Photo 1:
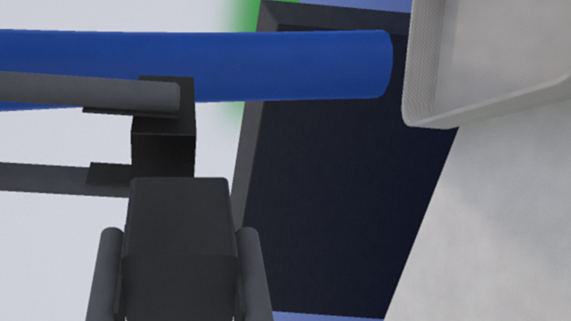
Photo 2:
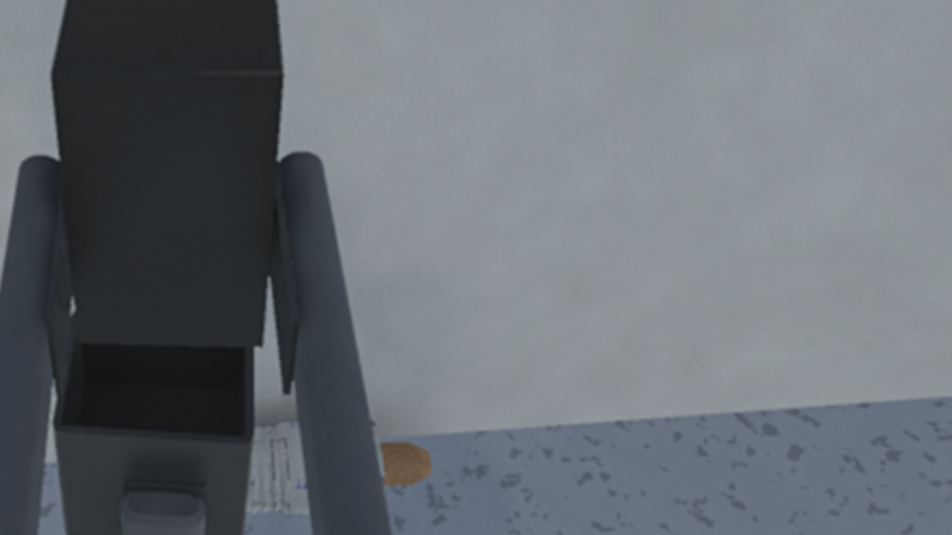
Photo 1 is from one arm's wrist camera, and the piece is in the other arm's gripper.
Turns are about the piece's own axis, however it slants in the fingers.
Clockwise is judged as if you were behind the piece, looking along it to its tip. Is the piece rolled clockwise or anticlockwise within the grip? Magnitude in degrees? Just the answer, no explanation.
Clockwise, 2°
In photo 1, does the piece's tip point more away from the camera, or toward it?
Toward
